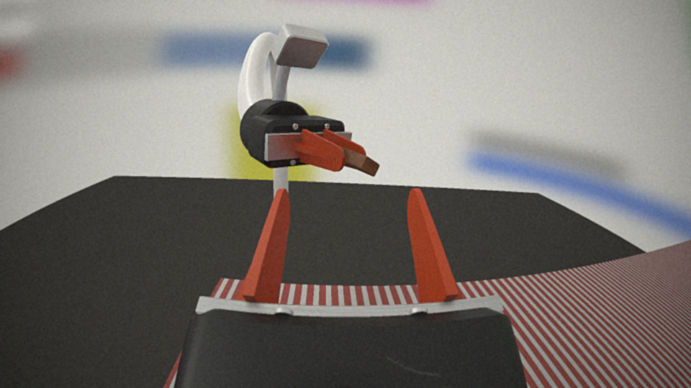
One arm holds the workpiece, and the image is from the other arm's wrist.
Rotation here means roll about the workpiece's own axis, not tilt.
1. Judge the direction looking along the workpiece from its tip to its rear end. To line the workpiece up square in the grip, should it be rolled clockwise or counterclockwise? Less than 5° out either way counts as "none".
counterclockwise
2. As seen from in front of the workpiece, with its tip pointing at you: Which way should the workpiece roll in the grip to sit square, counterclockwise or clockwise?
counterclockwise
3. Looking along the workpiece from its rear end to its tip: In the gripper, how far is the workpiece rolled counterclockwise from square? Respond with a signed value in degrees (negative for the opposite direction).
27
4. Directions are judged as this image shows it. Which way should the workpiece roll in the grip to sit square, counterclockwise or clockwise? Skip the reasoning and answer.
counterclockwise
